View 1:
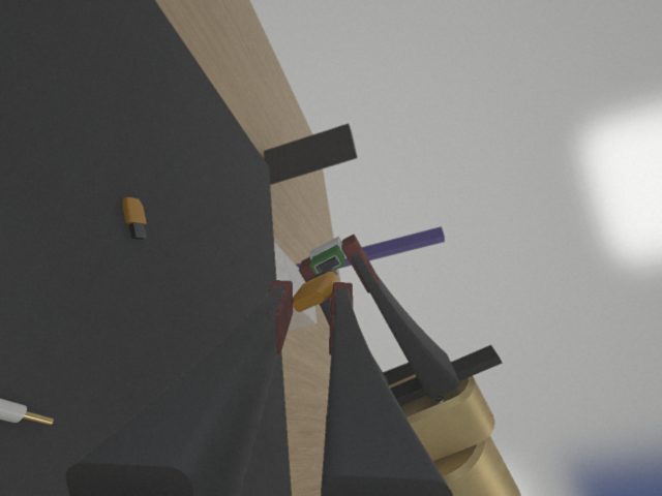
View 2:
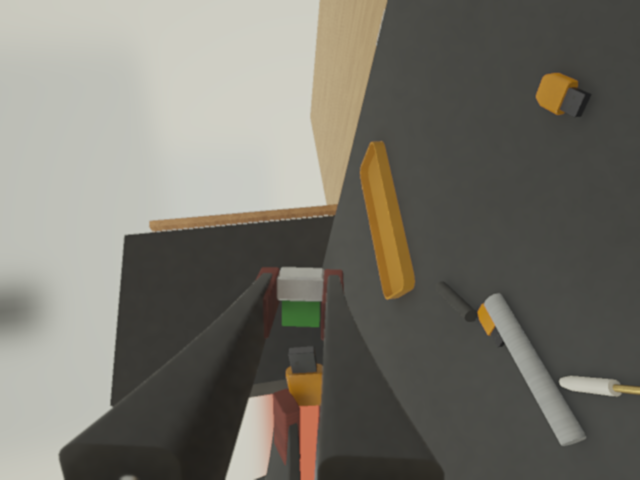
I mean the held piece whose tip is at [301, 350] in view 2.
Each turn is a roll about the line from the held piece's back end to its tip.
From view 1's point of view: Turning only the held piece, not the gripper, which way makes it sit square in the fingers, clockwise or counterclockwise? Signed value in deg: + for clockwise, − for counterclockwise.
30
